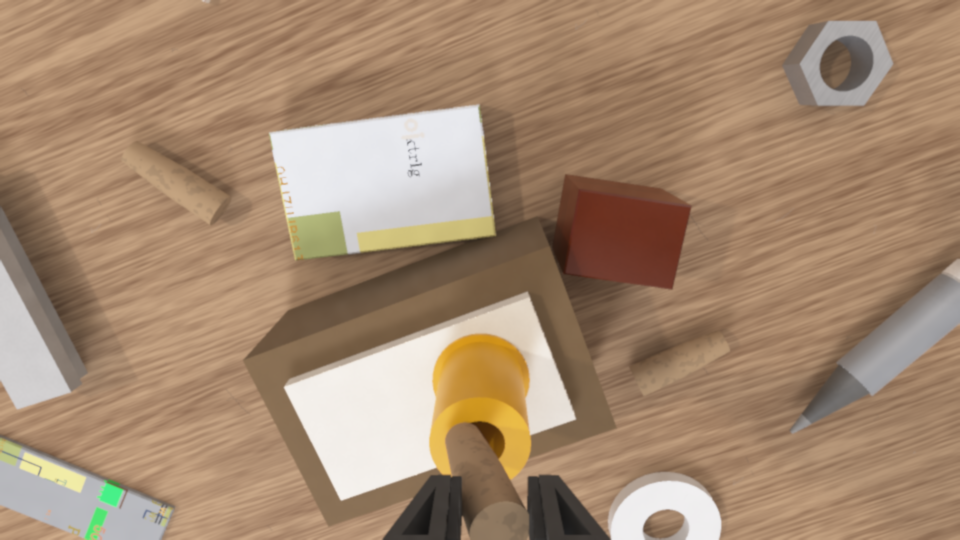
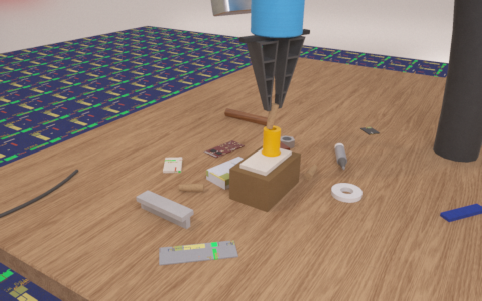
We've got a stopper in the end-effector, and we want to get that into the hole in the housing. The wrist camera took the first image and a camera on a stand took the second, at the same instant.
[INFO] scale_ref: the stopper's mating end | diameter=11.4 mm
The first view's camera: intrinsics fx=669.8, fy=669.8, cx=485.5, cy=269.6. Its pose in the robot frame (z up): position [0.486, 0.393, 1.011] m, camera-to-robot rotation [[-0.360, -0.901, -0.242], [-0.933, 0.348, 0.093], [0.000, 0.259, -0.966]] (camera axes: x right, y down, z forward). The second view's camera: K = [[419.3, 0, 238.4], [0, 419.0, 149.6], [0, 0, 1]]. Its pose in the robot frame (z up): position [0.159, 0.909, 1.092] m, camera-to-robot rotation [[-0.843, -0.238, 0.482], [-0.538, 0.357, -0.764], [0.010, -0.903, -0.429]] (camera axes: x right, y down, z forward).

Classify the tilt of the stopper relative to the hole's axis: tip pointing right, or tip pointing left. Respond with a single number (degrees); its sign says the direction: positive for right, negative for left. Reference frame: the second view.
-10.2
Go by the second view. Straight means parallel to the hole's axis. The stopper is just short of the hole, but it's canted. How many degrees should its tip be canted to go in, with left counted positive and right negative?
-10.2°
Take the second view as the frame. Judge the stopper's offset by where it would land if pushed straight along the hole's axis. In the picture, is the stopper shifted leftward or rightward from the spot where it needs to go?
It's shifted leftward.
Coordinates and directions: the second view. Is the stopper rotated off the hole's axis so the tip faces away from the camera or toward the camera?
toward
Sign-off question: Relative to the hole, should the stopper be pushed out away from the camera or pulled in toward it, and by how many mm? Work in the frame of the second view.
Out away from the camera, 1.2 mm
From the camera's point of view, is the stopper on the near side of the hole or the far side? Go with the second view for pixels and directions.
The near side.
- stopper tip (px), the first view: [462, 439]
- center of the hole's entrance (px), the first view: [479, 444]
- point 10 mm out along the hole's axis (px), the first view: [479, 466]
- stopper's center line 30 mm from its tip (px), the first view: [494, 514]
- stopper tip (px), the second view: [269, 128]
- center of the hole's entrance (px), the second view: [272, 128]
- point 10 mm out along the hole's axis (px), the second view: [272, 122]
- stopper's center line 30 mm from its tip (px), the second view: [274, 107]
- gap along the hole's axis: 1.2 mm
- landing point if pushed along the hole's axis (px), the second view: [269, 129]
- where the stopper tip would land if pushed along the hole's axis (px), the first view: [462, 436]
